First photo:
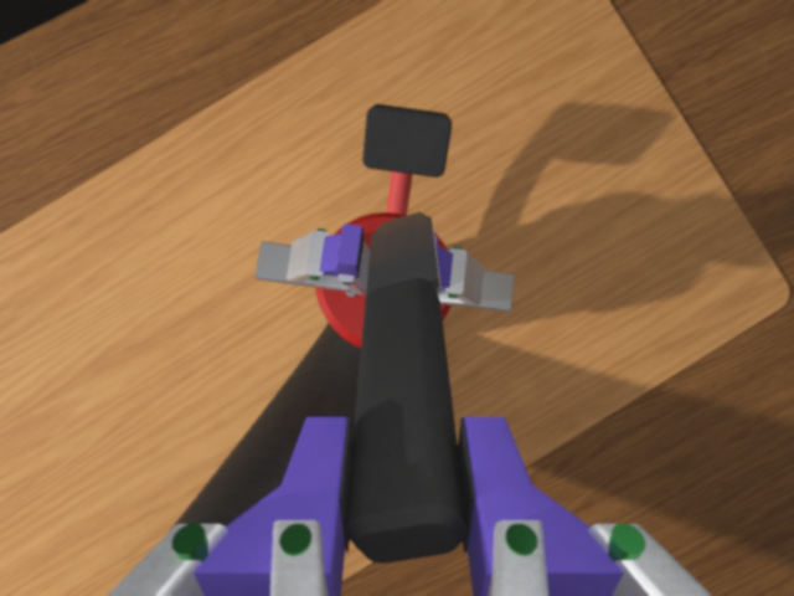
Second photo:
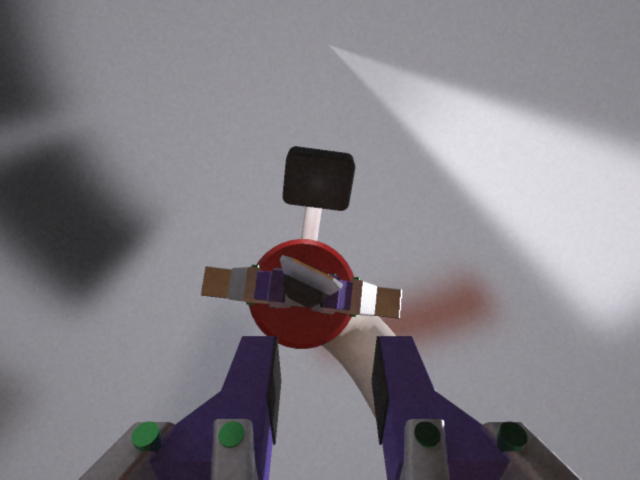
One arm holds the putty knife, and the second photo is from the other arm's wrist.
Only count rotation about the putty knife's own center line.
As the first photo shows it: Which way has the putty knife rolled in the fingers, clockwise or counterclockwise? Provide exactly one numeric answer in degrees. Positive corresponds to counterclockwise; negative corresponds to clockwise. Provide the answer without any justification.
19
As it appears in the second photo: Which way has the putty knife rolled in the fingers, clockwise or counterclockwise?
clockwise
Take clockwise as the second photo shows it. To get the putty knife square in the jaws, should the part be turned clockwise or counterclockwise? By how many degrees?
19° counterclockwise
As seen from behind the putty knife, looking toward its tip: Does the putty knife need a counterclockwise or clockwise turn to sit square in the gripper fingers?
clockwise
